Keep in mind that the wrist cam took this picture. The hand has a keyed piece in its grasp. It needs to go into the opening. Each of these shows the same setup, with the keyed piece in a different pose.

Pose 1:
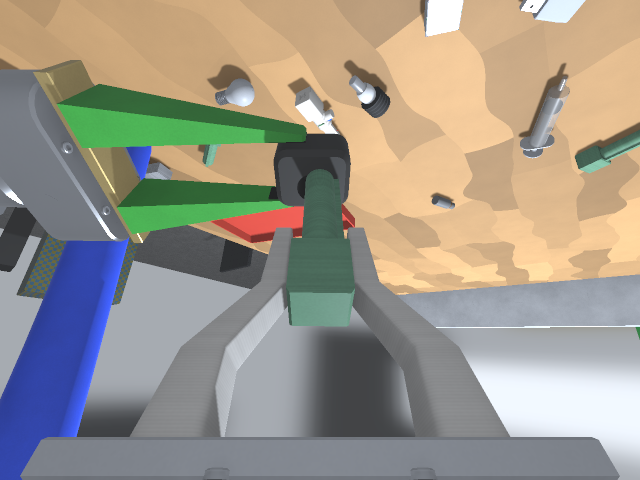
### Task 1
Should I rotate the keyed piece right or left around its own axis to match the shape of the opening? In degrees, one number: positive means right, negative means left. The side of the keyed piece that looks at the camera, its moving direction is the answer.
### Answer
-1.3

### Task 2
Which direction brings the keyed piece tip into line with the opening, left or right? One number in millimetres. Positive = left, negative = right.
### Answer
+3.3

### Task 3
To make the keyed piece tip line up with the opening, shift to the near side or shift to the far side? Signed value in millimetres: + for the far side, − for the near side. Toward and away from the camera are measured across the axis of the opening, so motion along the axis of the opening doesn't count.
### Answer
+4.0

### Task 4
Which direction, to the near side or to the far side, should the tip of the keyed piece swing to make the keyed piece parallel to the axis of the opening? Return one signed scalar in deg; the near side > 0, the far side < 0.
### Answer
0.0

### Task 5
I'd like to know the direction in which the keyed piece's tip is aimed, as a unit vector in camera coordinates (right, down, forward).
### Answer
[0.00, -0.67, 0.74]

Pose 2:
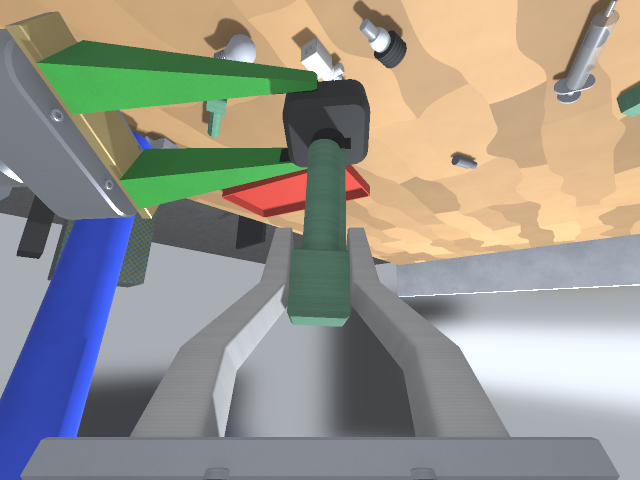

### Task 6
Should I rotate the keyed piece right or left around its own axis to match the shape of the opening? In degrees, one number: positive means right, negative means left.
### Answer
-5.7

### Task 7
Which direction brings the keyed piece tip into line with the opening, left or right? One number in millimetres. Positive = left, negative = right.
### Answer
-1.6

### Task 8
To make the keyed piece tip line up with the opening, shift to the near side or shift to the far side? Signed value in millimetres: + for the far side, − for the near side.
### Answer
-0.9

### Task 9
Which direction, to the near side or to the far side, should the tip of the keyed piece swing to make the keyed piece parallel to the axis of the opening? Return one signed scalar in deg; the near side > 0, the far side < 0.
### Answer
-17.5

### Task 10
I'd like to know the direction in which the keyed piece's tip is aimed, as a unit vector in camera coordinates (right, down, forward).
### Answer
[0.04, -0.91, 0.42]

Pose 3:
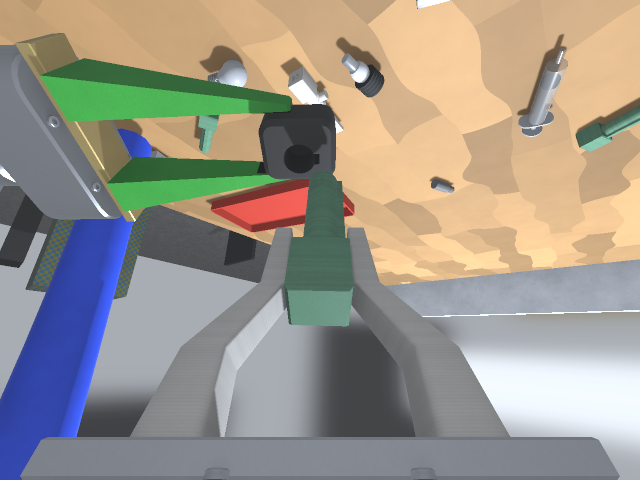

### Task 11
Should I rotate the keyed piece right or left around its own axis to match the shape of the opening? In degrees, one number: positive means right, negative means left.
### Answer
-1.2

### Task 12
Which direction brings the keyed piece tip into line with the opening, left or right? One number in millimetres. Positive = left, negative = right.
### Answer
+11.9

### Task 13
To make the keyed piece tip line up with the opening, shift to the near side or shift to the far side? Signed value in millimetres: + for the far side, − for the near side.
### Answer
-6.6

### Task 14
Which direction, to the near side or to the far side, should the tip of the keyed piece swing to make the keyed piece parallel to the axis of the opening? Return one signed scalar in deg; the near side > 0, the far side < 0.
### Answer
+2.5

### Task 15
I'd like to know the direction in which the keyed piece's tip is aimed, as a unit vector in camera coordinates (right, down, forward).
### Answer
[0.03, -0.66, 0.75]

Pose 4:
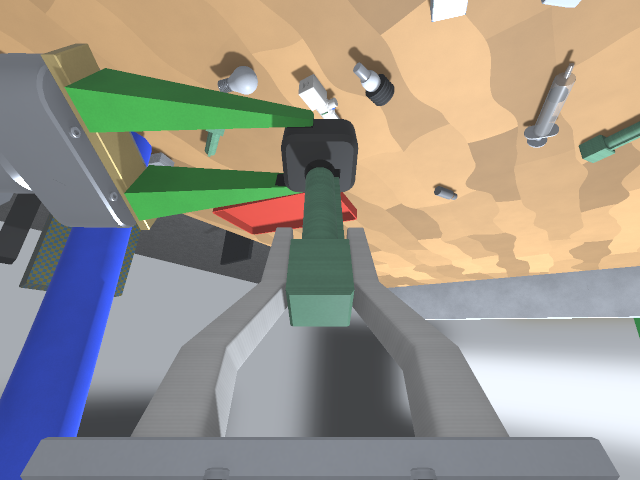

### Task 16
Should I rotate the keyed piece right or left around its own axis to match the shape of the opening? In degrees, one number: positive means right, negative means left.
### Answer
0.0

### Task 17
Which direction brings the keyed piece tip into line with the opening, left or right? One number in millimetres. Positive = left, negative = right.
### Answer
0.0

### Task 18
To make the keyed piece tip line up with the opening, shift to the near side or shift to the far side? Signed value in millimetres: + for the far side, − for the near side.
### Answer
0.0

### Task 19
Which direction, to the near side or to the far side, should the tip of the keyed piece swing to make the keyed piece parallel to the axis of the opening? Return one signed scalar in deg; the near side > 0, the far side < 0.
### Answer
0.0

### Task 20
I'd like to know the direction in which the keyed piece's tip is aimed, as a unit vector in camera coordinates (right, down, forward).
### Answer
[0.00, -0.69, 0.72]

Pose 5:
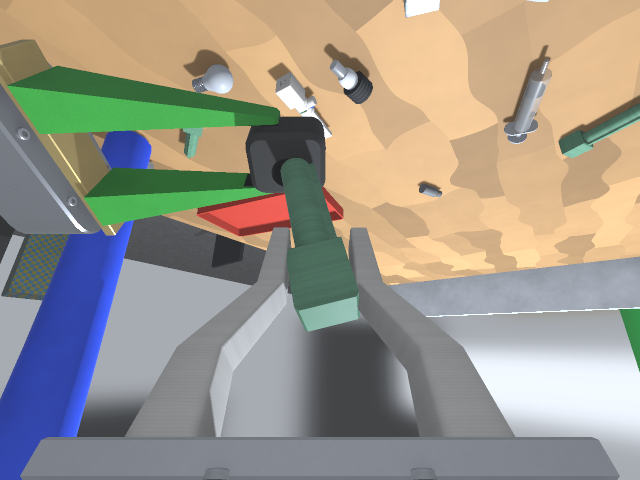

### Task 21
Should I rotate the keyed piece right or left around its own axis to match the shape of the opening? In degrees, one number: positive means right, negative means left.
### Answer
+8.3

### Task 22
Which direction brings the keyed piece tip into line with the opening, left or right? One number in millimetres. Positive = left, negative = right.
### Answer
+3.3

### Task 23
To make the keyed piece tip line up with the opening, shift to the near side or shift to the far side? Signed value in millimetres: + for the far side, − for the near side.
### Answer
+3.5

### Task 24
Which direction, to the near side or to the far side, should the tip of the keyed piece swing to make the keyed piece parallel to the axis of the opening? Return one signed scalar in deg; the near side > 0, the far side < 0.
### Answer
-6.3

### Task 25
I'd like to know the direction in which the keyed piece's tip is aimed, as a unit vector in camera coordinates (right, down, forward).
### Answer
[-0.20, -0.77, 0.61]

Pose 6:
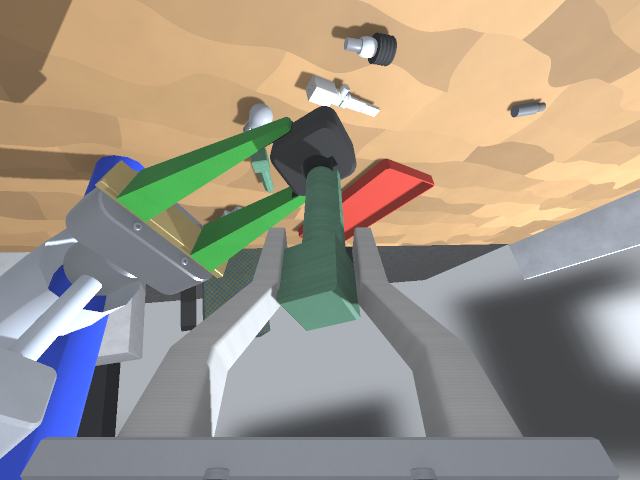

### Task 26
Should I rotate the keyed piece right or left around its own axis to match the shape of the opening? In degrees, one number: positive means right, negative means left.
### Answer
-5.5

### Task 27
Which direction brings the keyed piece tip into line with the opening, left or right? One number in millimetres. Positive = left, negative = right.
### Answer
+1.8

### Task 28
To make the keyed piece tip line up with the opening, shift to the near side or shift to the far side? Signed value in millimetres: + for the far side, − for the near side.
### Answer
-1.8

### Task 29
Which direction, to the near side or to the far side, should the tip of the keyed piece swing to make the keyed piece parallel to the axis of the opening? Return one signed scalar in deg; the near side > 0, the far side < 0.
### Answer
-0.6

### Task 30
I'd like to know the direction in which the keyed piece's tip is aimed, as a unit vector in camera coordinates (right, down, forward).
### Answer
[0.01, -0.70, 0.72]

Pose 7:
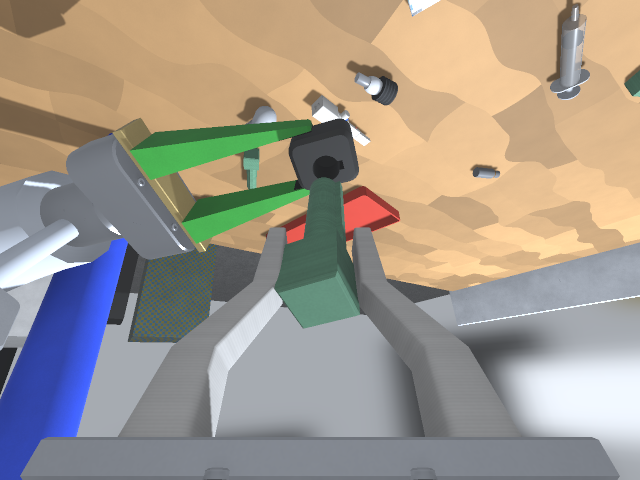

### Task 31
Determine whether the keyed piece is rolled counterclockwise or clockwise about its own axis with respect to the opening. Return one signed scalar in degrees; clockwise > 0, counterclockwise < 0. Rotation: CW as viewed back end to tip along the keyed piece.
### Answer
-7.2

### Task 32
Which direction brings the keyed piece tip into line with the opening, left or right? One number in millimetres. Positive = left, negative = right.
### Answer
-0.9

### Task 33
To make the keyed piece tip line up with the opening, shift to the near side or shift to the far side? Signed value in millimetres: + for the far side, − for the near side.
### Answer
+1.5

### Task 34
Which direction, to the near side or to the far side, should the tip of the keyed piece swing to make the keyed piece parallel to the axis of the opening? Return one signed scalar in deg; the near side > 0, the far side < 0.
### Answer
+2.7

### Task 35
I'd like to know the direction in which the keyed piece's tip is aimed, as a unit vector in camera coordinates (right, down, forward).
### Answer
[0.03, -0.59, 0.80]

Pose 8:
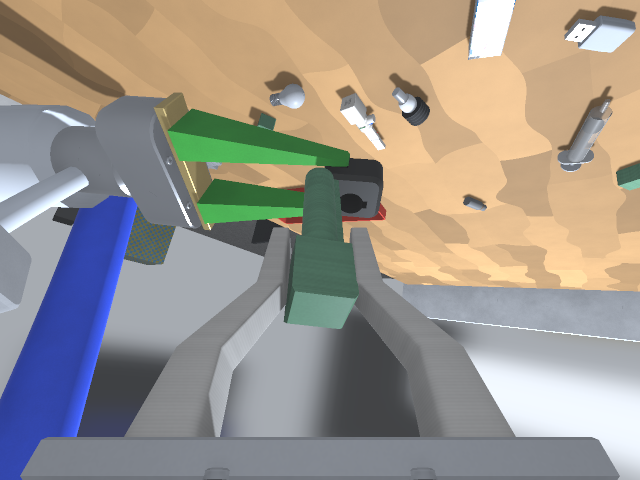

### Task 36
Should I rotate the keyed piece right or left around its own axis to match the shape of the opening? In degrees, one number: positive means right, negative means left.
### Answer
-11.8

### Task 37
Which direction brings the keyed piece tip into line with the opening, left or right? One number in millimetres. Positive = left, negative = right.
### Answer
-18.0

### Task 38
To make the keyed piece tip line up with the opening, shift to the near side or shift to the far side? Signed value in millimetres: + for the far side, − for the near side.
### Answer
+29.9

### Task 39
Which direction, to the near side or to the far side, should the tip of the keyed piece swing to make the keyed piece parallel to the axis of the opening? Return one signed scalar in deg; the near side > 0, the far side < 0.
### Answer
+3.6

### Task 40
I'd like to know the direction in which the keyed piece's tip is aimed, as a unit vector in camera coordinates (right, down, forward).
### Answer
[0.00, -0.69, 0.72]
